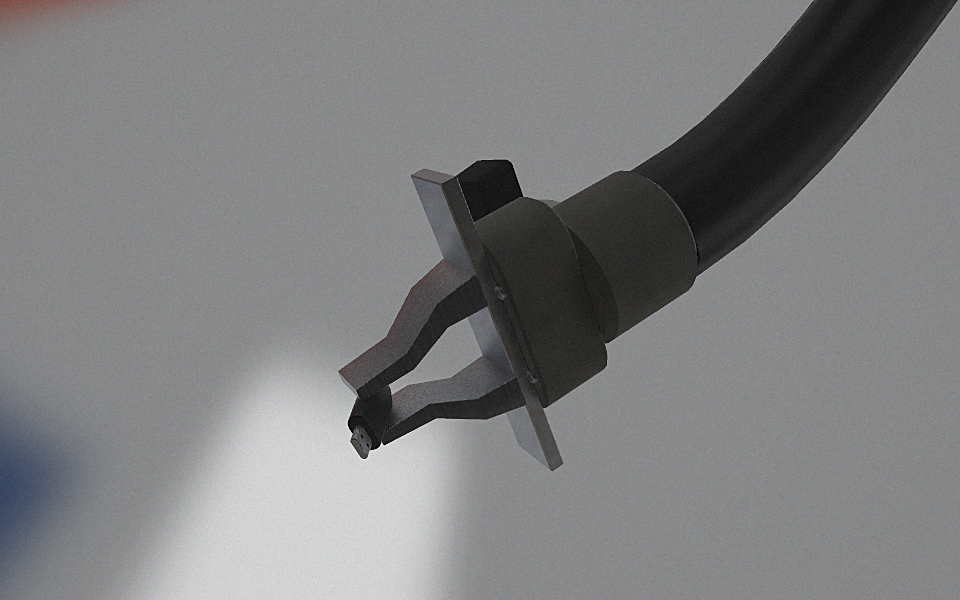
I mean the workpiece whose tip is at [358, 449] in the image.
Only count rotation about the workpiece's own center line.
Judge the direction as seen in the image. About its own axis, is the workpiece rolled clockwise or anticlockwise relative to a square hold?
Anticlockwise
